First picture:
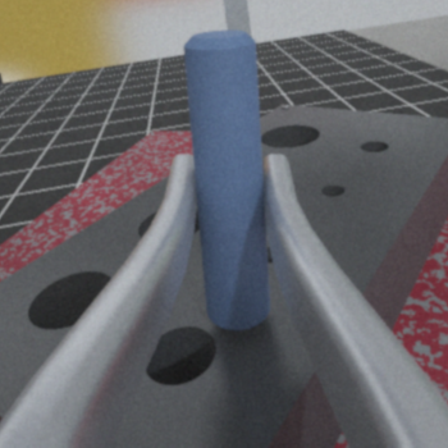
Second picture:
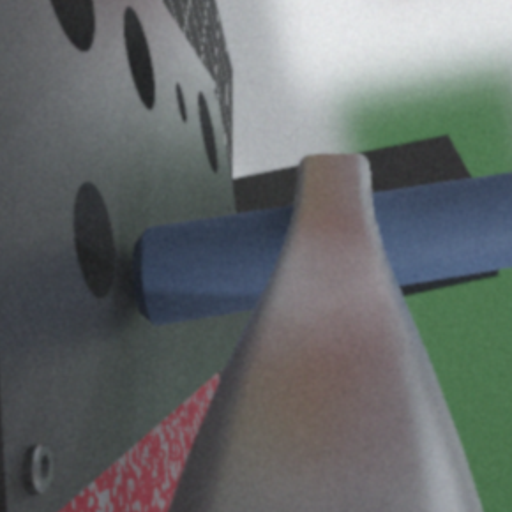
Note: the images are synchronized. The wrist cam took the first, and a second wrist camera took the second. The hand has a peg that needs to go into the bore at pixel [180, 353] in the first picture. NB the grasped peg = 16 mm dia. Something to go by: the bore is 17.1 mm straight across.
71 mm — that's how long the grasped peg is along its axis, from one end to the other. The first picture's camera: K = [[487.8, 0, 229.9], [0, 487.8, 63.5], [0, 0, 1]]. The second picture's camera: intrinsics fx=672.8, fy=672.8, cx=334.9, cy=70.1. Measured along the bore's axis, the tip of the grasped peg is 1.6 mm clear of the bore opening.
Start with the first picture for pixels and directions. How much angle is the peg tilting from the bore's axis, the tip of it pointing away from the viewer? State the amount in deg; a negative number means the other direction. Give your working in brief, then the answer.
Tip at (238, 313)
50 mm back along its center line: (225, 123)
If it were straight, that would be at (209, 126)
The difference has a component of 0.2 px away from the viewer
At about 1.49 px/mm, that's 0.2 / 1.49 = 0.1 mm
Its tail end leans asin(0.1 / 50) = 0° that way
So: 0
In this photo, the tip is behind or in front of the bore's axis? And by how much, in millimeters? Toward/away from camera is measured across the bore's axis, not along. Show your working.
The first picture: tip at (238, 313), bore at (180, 353)
The second picture: tip at (140, 277), bore at (95, 239)
Let g be the gap along the axis, d the offset away from the first picture's camera, and s the offset to the right in the first picture
s ≈ 15.5 mm
In the first picture it looks 4.8 mm out along the axis: 0.75 g + 0.66 d - 0.05 s = 4.8
In the second picture it looks 7.7 mm across the axis (down is positive): -0.64 d + 0.77 s = 7.7
Solving: g = 1.6 mm, d = 6.6 mm
So: Behind, 6.6 mm
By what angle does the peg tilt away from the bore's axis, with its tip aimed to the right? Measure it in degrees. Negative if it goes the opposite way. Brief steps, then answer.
Tip at (238, 313)
50 mm back along its center line: (225, 123)
If it were straight, that would be at (209, 126)
The difference has a component of 15.8 px to the right
At about 4.35 px/mm, that's 15.8 / 4.35 = 3.6 mm
Its tail end leans asin(3.6 / 50) = 4° that way, so its tip points to the left
So: -4
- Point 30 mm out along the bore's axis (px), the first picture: (158, 240)
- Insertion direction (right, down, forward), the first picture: [0.14, 0.97, 0.22]
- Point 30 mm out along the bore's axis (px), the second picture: (295, 197)
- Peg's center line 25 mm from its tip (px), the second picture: (289, 253)
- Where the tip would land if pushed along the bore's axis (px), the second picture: (131, 279)
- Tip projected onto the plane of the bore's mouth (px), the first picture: (239, 318)
